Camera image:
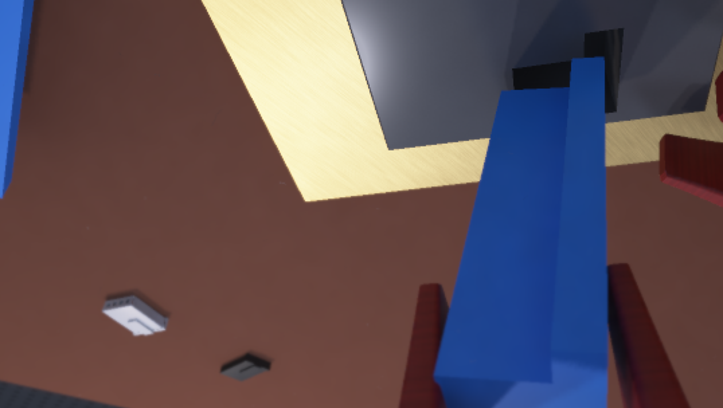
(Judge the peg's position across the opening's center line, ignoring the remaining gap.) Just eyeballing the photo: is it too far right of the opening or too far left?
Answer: It's too far left.

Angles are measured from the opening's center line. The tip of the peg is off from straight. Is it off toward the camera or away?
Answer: away

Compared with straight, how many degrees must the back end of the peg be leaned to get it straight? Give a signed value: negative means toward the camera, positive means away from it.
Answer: +14°

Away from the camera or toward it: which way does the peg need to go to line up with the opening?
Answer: toward

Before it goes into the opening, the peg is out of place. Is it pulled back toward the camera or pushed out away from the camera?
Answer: Pushed out

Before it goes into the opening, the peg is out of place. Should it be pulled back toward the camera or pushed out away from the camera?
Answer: Pulled back

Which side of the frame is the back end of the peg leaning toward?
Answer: Left

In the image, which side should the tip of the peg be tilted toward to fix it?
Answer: Left
